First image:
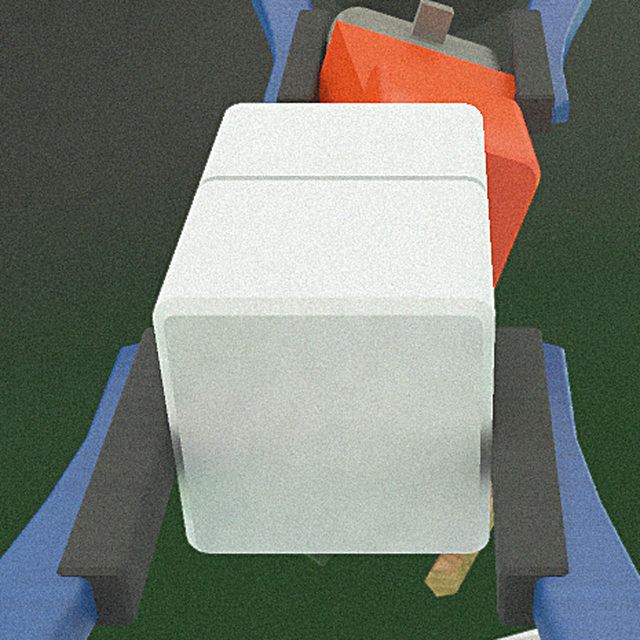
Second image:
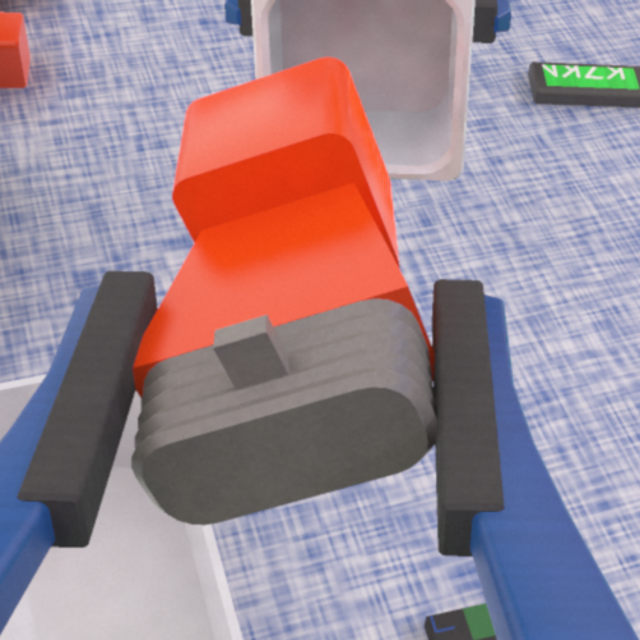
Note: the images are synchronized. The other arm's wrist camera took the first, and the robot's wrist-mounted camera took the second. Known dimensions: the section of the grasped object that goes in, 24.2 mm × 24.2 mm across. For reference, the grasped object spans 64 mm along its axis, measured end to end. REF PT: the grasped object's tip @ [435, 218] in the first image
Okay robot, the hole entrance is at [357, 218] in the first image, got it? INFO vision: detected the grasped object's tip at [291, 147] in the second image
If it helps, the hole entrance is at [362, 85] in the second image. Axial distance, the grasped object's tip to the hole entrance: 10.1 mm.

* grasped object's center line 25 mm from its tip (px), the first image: [425, 146]
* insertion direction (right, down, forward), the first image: [0.00, 0.57, -0.82]
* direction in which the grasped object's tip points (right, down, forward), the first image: [0.07, 0.55, -0.83]
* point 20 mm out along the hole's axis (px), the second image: [357, 149]
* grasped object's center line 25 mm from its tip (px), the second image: [289, 243]
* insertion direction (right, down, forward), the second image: [0.00, -0.61, 0.79]
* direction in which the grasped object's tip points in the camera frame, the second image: [-0.06, -0.63, 0.78]
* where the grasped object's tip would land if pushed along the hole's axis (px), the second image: [296, 115]
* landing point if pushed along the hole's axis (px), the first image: [435, 254]
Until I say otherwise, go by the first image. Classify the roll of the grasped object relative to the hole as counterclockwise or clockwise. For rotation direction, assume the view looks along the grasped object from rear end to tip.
counterclockwise
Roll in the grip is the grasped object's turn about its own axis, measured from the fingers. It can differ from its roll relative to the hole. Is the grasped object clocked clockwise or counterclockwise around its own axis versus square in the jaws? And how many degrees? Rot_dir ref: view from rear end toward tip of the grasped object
19 degrees counterclockwise
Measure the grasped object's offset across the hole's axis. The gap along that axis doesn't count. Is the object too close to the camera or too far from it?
Too far
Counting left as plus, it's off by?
-10 mm
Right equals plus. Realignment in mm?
-10 mm
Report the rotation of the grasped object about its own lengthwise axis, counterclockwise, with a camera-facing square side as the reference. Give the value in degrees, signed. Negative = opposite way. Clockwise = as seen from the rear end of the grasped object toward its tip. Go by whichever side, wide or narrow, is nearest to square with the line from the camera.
26
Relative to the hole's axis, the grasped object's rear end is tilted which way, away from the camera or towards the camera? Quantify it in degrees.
1 degree away
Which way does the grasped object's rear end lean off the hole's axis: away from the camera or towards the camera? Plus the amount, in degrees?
1 degree away
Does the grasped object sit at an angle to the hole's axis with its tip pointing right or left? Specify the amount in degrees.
4 degrees right
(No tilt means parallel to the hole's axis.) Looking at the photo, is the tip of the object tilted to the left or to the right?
To the right.
